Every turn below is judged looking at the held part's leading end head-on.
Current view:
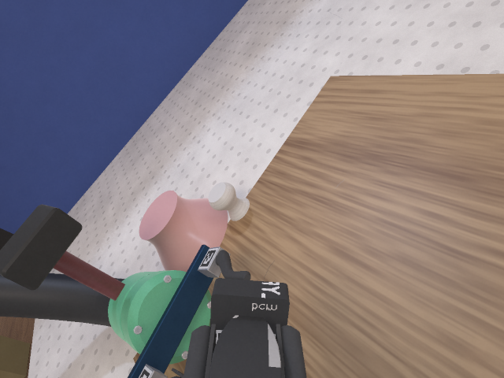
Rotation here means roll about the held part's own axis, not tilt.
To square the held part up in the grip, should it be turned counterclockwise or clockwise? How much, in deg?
Clockwise, 4°

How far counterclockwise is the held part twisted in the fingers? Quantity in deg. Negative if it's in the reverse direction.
+4
